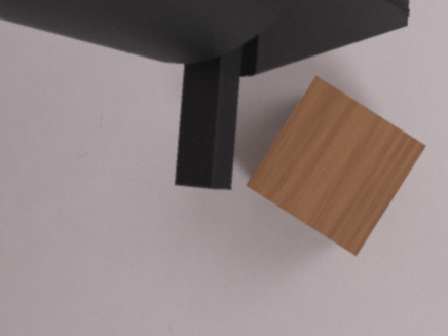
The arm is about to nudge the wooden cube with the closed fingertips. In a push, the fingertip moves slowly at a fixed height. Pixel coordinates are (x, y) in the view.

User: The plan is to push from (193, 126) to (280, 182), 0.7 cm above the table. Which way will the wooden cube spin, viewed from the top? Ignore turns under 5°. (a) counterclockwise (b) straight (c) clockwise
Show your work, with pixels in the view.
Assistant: In the view, it goes mostly right.
The center of mass is at (330, 165). Projected to the push's height, it's at (326, 166).
The push's line passes below the center of mass.
Pushing right, below the center of mass, turns it counterclockwise.
Answer: a
